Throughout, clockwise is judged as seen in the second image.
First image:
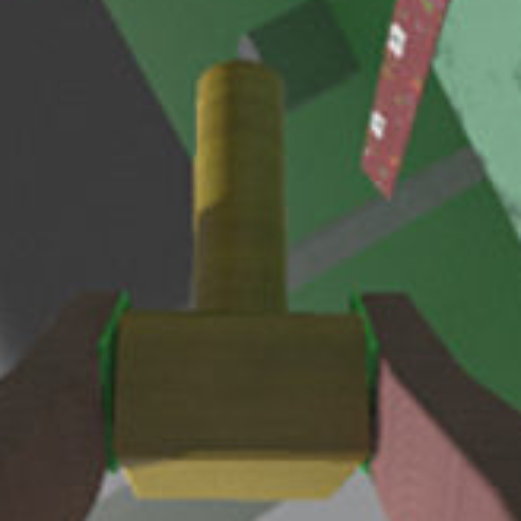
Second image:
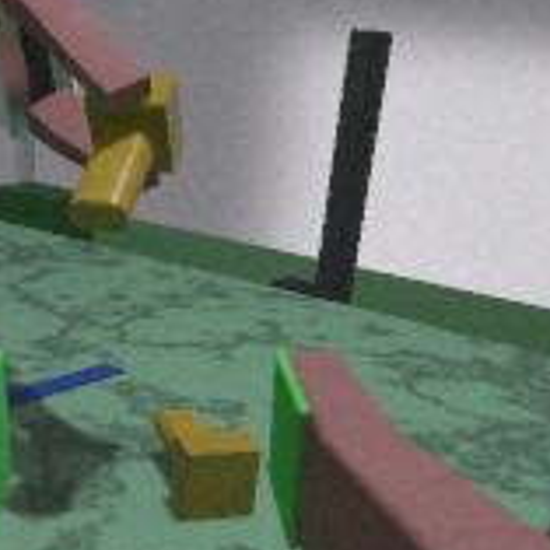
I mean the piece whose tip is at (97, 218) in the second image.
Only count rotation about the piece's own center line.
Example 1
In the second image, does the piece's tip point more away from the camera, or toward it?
toward
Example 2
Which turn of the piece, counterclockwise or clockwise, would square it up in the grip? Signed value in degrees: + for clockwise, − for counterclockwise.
3
